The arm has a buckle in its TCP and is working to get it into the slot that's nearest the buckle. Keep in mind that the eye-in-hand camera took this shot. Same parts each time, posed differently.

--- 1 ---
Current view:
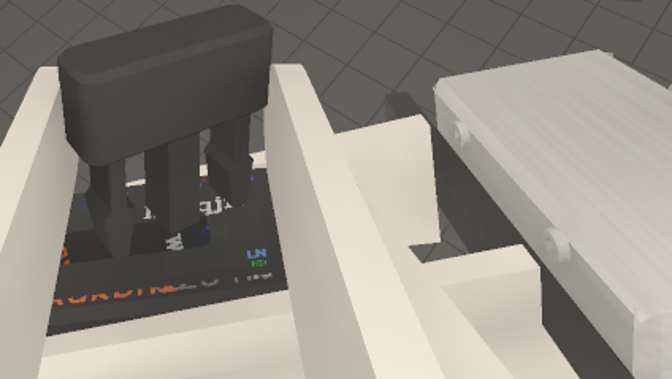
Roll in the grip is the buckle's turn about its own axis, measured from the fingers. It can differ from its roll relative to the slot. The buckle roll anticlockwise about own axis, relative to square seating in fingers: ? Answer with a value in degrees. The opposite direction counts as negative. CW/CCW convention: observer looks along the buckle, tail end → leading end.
31.5

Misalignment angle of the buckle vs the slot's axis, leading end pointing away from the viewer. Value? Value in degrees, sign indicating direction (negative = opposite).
8.4

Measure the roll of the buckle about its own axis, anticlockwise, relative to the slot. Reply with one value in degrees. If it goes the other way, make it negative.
31.5

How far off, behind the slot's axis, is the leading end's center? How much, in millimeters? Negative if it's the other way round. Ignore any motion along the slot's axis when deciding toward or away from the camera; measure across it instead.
-8
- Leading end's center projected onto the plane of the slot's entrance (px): (180, 255)

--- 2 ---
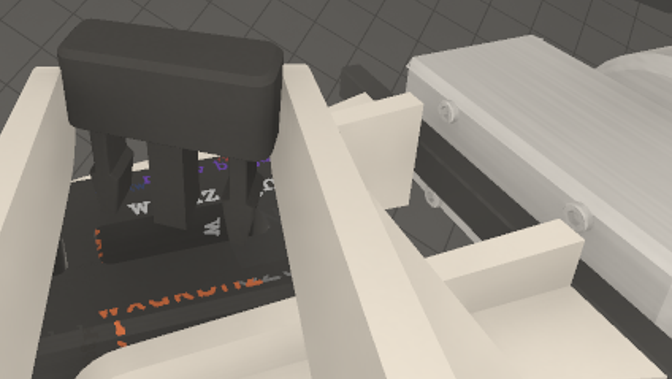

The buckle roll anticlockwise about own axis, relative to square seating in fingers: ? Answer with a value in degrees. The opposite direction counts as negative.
-18.3

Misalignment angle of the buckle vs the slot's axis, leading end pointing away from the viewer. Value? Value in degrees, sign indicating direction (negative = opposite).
5.8

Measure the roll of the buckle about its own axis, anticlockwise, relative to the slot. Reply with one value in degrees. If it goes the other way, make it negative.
-34.0

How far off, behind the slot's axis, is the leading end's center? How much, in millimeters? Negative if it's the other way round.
0
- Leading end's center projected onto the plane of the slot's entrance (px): (177, 230)
